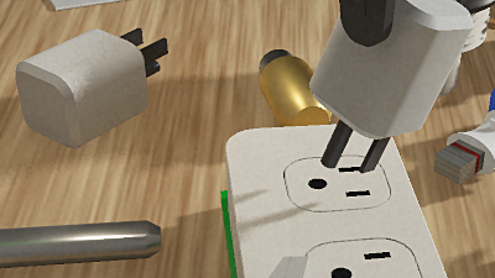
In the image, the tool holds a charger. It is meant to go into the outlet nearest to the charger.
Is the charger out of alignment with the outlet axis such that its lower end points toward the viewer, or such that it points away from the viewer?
toward

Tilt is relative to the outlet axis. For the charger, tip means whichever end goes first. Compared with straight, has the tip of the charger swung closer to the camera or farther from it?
closer

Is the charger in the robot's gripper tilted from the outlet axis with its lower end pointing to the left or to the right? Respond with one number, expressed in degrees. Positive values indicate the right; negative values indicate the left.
-21

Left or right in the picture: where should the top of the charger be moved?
Left

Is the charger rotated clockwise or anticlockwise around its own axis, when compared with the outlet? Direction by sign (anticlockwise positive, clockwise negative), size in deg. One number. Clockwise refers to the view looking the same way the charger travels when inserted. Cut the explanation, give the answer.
40

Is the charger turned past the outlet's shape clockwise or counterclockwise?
counterclockwise

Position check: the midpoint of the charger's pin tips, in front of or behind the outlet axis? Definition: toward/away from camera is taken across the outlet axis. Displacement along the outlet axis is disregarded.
in front

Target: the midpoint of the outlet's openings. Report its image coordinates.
(337, 182)

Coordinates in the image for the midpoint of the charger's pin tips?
(339, 161)

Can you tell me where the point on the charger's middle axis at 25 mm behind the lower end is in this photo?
(374, 88)

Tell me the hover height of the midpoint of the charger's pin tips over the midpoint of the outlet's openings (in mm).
11.0 mm

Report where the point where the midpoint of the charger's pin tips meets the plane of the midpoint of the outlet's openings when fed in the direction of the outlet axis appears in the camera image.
(338, 192)

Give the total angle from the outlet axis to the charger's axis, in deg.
22°
